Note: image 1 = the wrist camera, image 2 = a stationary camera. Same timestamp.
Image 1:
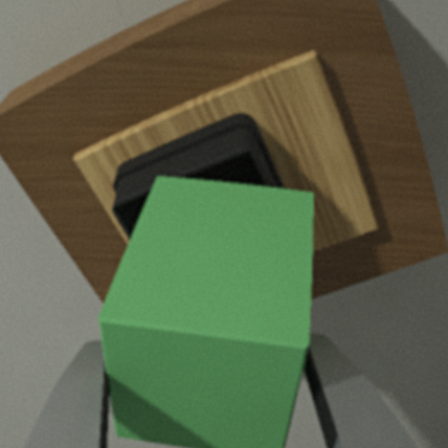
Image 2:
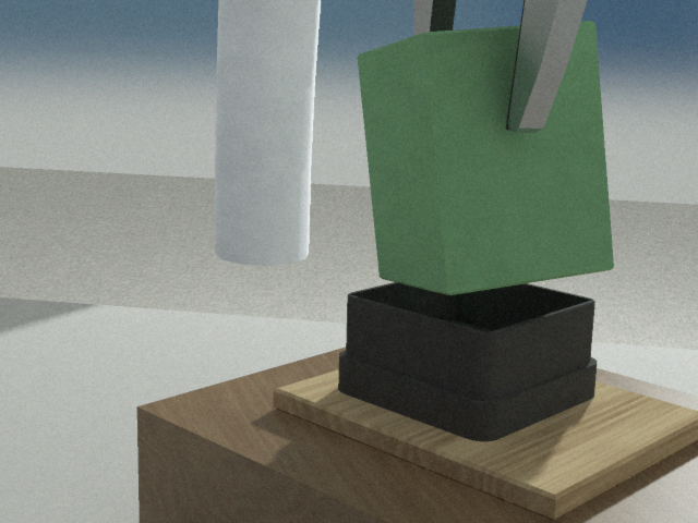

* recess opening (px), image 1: (211, 237)
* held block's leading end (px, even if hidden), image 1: (231, 244)
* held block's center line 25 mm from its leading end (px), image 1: (221, 291)
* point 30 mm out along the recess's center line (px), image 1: (212, 287)
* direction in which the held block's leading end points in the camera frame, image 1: [0.20, -0.70, 0.68]
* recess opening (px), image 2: (471, 297)
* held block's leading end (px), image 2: (490, 275)
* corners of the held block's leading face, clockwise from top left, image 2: (382, 279), (524, 258), (610, 270), (449, 295)
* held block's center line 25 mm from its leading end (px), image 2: (483, 189)
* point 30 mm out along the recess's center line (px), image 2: (476, 198)
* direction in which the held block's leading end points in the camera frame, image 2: [0.10, 0.99, 0.11]
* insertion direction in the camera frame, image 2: [-0.03, 0.97, 0.23]
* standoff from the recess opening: 8.3 mm
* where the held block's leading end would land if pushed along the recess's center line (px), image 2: (489, 302)
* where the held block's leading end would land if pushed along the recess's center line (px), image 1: (230, 232)

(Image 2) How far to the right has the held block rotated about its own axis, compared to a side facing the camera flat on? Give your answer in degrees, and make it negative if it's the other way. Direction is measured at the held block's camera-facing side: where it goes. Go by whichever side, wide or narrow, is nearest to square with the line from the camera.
26

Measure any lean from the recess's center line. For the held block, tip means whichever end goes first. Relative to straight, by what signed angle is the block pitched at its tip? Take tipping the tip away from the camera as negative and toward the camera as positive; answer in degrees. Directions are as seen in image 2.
+6°

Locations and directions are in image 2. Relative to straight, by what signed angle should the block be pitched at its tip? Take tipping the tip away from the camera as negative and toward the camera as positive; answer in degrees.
-6°

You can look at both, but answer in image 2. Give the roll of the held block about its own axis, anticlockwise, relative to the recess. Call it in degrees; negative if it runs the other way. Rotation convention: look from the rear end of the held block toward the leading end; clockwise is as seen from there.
-26

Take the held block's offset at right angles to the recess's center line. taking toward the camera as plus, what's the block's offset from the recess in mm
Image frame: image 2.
+5.0 mm

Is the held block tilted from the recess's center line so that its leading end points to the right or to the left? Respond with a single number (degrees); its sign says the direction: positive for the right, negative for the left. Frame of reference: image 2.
8

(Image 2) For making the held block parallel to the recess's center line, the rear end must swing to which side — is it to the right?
yes

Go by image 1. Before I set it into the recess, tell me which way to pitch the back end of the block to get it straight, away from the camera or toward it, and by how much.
Toward the camera by 4°

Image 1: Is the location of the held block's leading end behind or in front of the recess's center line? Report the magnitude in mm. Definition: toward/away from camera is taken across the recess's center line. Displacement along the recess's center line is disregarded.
2.0 mm in front
